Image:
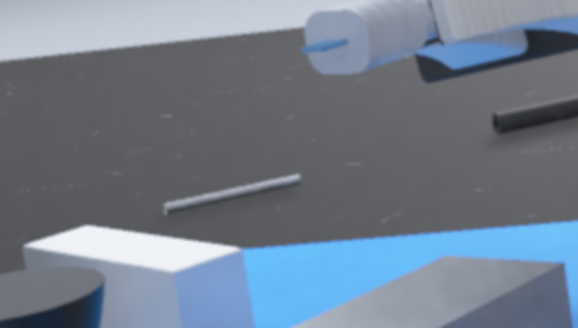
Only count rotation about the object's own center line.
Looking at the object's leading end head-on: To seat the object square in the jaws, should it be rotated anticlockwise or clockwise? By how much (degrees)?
9.0 degrees anticlockwise
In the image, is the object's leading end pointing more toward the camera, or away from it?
Toward
